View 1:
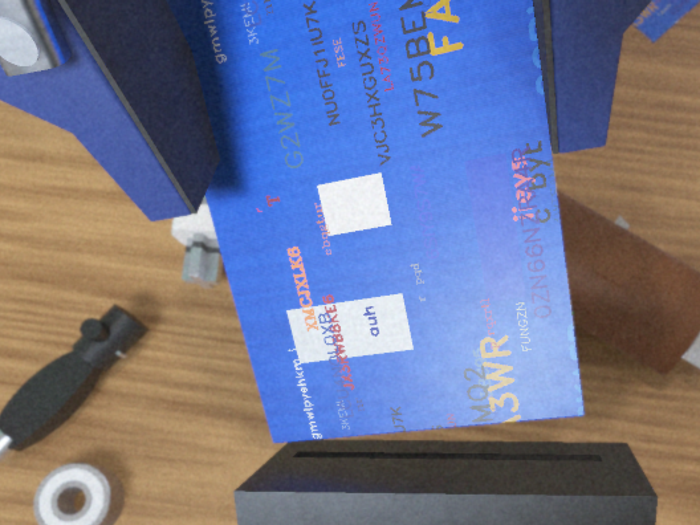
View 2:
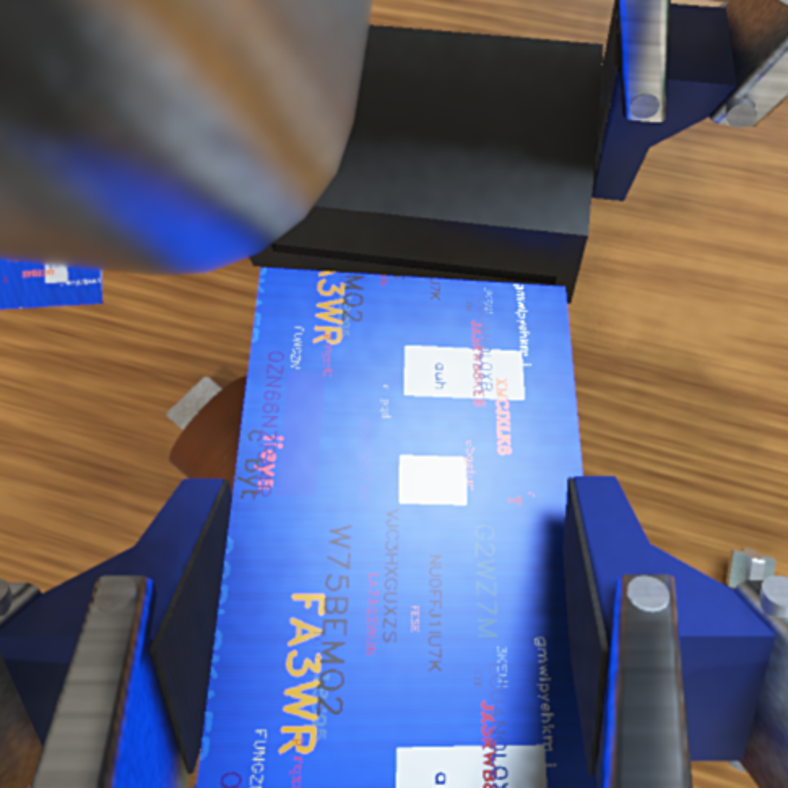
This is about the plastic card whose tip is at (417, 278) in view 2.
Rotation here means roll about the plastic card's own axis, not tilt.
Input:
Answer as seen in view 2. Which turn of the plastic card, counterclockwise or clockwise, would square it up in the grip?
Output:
Counterclockwise
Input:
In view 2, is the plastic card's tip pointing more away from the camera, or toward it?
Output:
Away
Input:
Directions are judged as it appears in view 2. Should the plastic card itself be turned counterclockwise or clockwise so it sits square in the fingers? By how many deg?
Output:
10° counterclockwise
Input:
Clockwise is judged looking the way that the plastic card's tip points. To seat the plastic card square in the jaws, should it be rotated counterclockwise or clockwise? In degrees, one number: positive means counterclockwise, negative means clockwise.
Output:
10
